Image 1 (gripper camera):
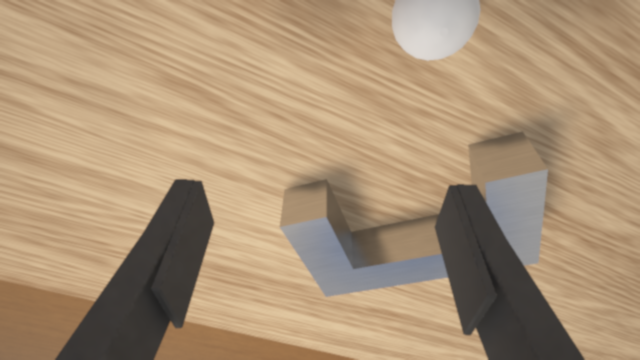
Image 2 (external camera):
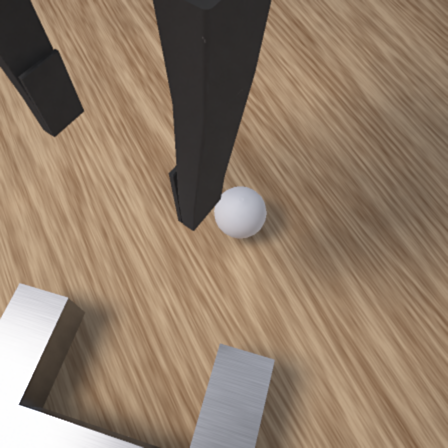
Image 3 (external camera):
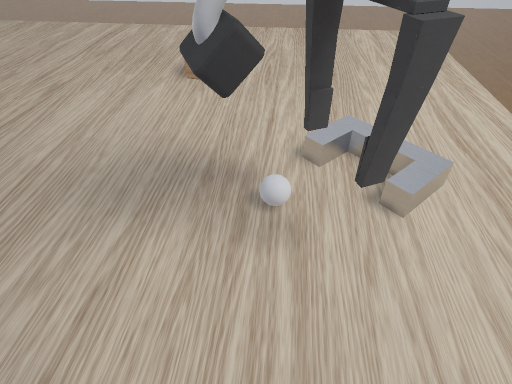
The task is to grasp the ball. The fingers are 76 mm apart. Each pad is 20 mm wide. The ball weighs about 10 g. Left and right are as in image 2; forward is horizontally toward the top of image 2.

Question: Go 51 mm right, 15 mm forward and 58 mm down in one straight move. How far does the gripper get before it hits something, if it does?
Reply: All the way
